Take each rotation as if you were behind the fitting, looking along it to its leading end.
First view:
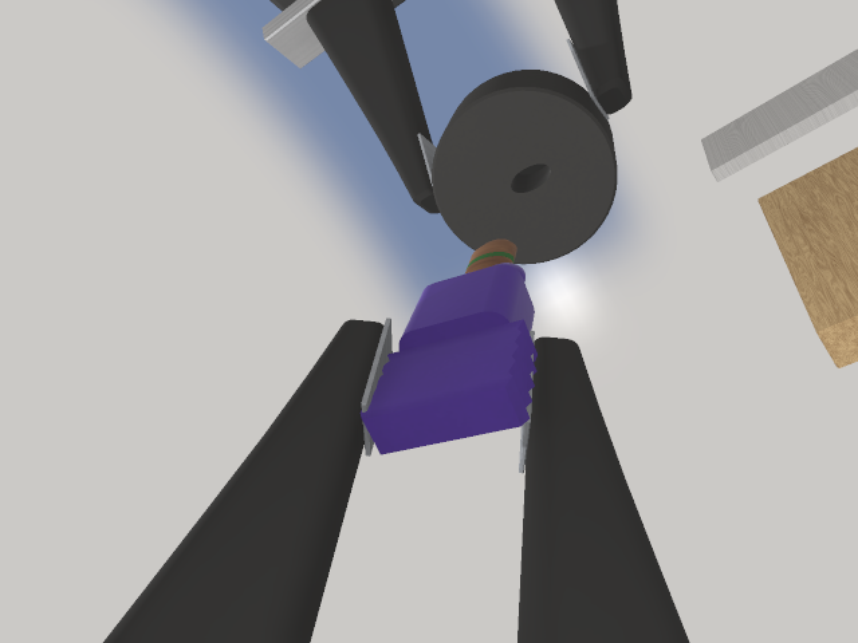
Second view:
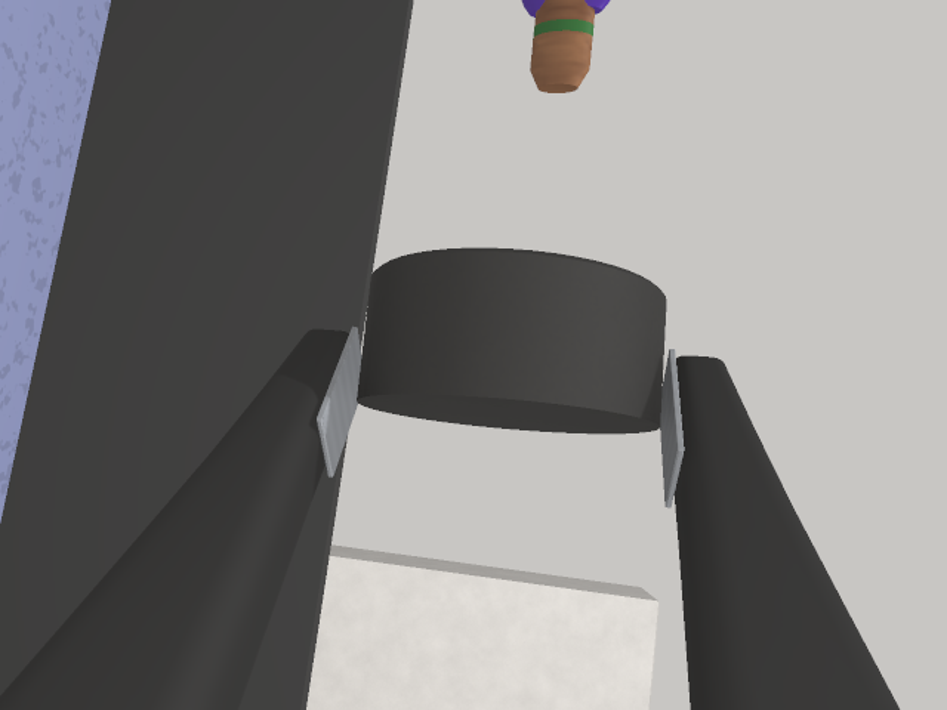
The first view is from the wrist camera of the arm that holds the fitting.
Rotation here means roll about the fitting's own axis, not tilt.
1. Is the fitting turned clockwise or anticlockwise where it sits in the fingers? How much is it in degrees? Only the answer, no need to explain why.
anticlockwise, 24 degrees
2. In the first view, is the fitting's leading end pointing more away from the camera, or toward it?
away
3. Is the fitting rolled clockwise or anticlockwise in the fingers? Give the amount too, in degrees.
anticlockwise, 24 degrees
